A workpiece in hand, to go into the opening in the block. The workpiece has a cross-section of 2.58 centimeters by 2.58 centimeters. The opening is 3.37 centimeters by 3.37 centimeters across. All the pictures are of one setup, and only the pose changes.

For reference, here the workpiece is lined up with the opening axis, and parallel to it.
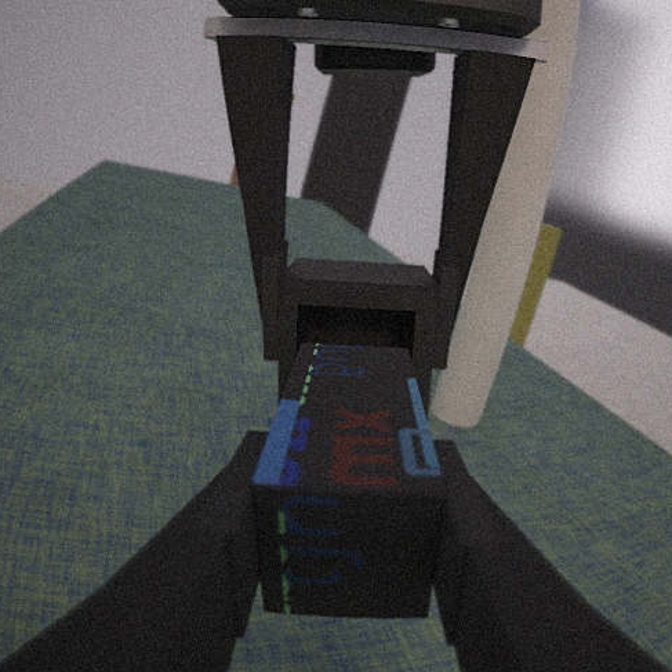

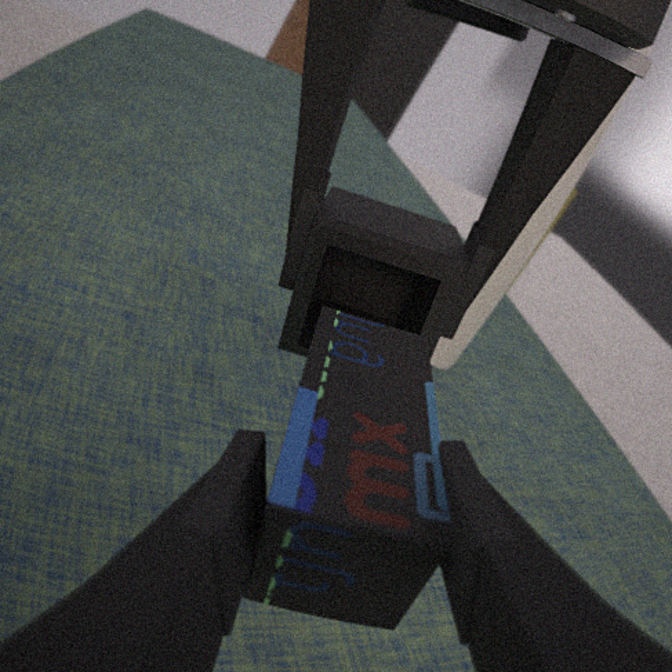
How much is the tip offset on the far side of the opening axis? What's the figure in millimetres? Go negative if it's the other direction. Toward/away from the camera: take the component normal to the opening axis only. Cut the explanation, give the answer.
1.4

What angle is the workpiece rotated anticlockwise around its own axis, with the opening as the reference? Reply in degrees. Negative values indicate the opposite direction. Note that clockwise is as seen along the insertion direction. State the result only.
0

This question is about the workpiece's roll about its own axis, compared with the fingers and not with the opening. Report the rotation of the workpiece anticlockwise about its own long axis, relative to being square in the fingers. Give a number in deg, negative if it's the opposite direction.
-14

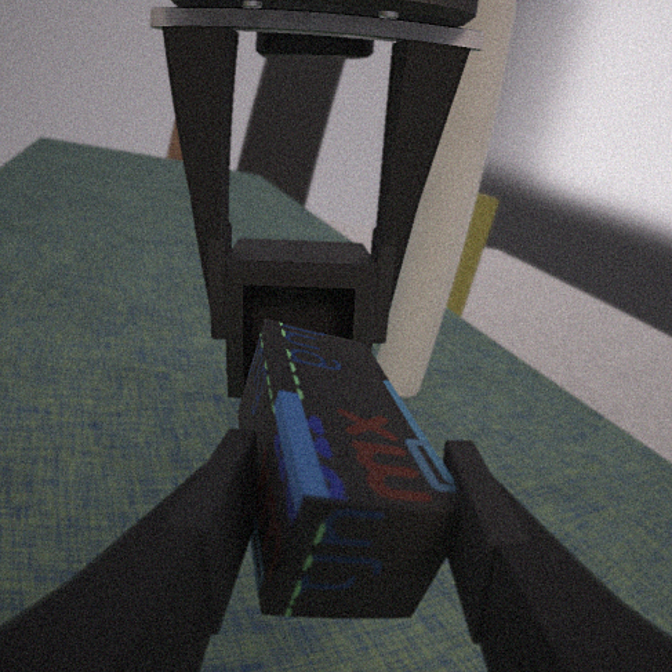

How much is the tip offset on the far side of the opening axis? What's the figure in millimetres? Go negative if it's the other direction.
-2.0

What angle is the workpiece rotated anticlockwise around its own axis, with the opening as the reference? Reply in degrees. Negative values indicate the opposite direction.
-16

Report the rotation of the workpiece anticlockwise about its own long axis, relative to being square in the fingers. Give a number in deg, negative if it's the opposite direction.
-17

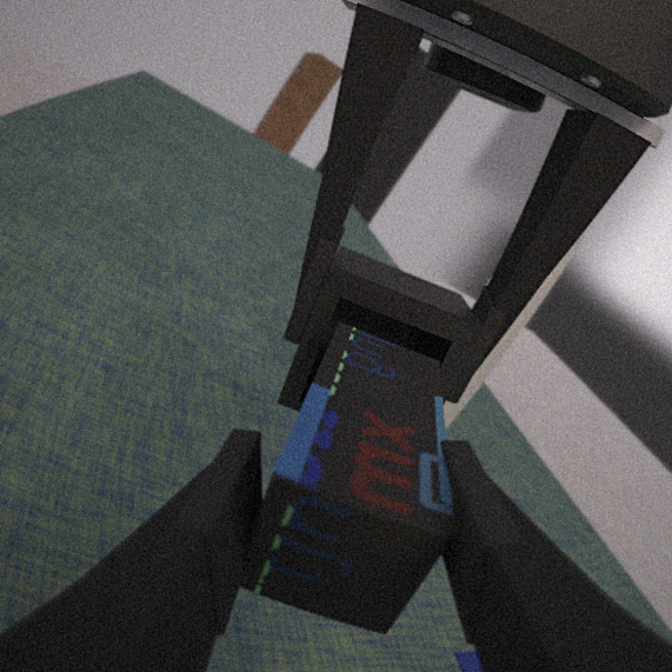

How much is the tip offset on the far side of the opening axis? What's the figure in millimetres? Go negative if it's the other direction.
-3.5

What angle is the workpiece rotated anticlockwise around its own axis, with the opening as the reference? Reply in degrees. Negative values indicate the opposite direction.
1

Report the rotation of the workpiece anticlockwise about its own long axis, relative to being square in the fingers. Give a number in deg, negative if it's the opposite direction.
-18

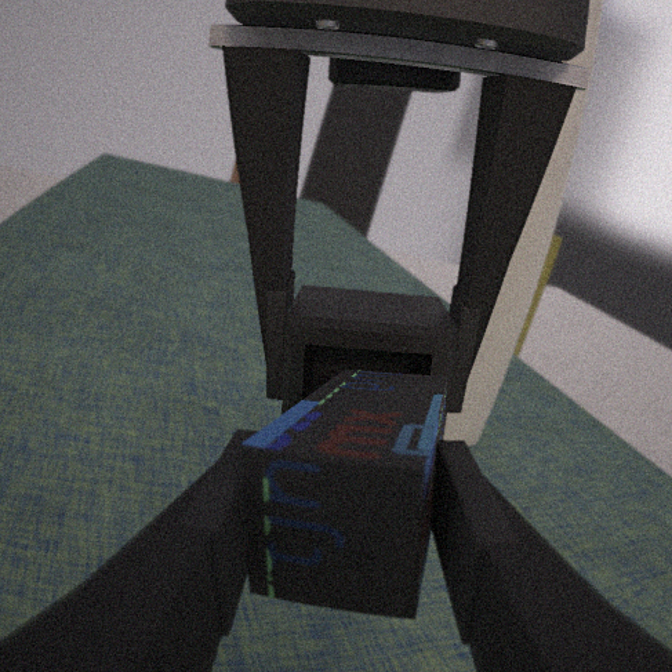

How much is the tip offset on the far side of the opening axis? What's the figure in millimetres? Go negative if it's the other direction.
0.0

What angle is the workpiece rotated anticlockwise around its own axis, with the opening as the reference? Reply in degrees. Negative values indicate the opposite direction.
4

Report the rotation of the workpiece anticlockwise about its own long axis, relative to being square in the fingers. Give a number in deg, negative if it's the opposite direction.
1

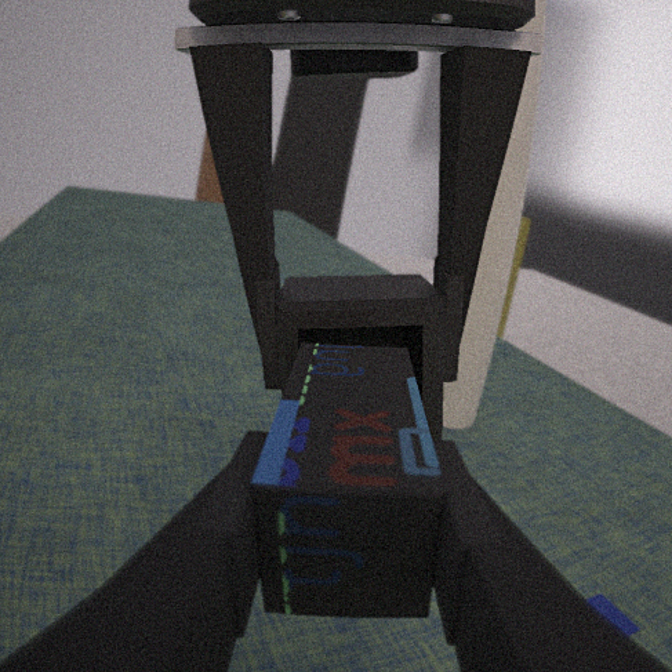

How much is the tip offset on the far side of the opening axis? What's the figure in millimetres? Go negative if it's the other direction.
-3.3

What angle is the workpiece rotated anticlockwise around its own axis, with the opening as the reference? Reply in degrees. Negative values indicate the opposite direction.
-4

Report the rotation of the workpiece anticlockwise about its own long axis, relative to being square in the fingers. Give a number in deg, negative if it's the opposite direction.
0

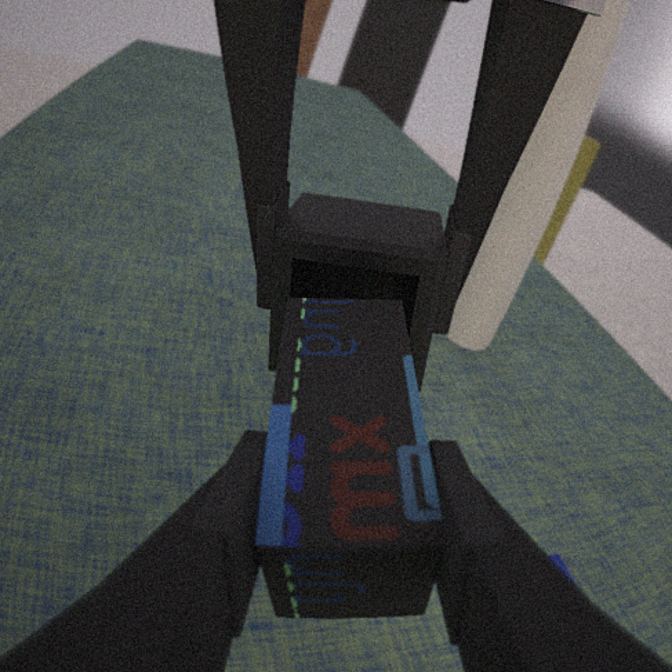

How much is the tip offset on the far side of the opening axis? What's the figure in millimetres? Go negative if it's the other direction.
-4.4

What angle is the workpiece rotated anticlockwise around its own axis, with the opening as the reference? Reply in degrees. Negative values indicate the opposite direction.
4

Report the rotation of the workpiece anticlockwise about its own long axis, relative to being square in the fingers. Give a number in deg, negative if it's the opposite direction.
0

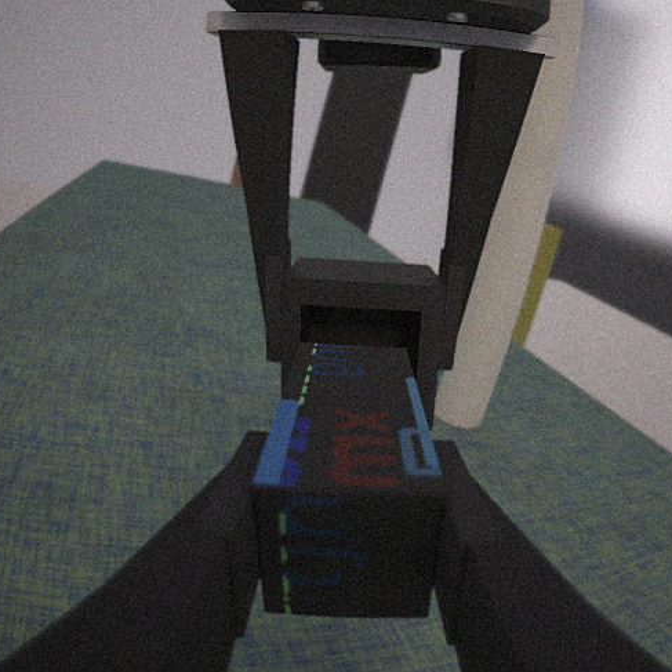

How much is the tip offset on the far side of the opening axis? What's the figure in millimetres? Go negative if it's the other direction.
0.7

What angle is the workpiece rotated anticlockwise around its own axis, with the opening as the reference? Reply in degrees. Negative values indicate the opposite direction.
0

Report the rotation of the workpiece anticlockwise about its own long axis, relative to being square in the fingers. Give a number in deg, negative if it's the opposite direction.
0
